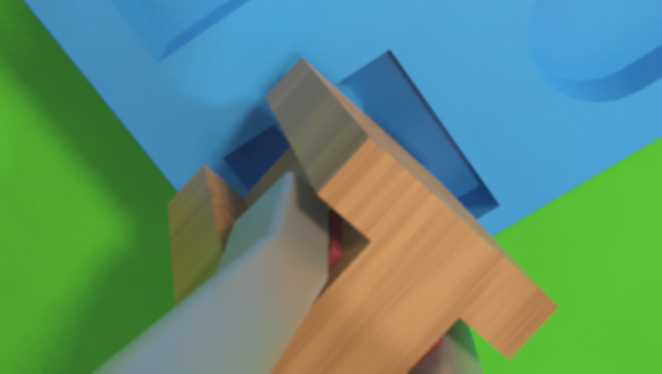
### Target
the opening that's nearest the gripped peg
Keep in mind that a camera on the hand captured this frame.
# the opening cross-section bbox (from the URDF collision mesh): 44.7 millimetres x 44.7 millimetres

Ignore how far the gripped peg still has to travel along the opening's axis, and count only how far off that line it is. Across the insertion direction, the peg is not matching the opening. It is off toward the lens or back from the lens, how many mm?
Toward the lens, 1.9 mm.
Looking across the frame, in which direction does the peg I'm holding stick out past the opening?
To the left.
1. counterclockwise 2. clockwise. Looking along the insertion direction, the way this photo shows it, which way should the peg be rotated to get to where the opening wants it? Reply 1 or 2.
2
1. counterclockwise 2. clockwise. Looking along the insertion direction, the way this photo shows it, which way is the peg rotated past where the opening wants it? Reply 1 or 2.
1
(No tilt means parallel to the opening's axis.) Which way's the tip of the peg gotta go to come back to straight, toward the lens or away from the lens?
Toward
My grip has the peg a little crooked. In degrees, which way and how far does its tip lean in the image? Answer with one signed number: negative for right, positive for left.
10°
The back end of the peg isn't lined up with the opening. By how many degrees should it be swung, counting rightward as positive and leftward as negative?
-10°
